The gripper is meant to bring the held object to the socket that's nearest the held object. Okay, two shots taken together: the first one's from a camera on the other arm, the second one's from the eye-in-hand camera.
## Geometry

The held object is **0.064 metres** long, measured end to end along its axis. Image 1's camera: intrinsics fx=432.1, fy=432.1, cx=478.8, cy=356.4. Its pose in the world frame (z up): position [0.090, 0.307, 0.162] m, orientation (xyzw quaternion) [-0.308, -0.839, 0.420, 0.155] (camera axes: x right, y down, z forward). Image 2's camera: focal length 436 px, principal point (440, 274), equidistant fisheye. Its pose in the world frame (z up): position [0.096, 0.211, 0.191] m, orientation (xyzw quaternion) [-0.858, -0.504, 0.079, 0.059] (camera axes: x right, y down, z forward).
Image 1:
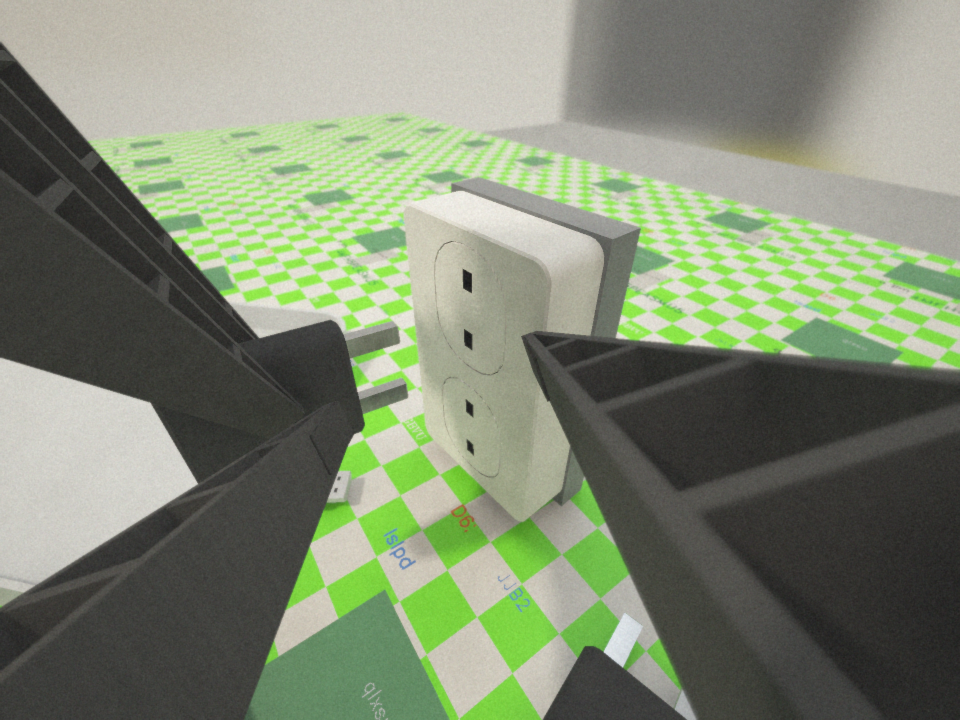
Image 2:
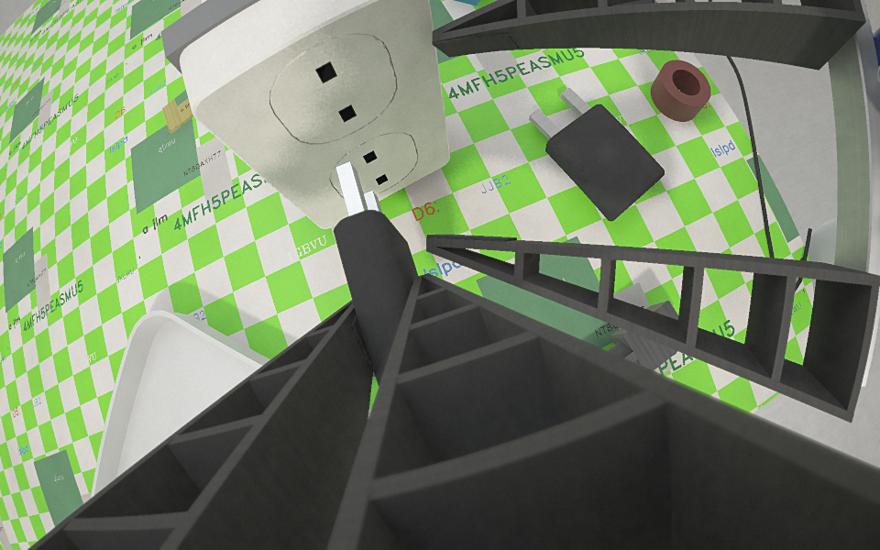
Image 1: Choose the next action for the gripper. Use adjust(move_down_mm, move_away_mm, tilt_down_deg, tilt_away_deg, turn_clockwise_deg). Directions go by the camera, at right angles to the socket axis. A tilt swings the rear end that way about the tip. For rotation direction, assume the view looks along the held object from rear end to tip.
adjust(-5.8, -13.6, 7, -8, 3)

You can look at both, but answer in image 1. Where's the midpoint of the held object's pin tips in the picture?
(401, 360)

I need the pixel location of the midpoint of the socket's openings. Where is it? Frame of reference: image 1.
(467, 311)

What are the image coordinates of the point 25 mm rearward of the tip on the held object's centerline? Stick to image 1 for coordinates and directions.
(324, 385)

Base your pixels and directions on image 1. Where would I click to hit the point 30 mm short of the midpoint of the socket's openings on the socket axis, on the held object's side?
(387, 346)

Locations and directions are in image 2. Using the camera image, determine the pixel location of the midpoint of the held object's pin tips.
(358, 182)

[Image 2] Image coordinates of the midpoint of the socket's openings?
(337, 94)

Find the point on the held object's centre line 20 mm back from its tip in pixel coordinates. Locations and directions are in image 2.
(376, 244)

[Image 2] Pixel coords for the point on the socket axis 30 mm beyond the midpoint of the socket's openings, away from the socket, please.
(381, 173)

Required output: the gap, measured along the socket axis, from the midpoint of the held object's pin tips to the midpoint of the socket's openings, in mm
22.2

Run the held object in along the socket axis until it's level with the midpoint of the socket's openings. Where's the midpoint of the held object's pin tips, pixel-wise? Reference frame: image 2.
(329, 127)

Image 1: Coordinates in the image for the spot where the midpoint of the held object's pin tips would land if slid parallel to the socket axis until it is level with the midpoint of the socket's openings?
(455, 336)
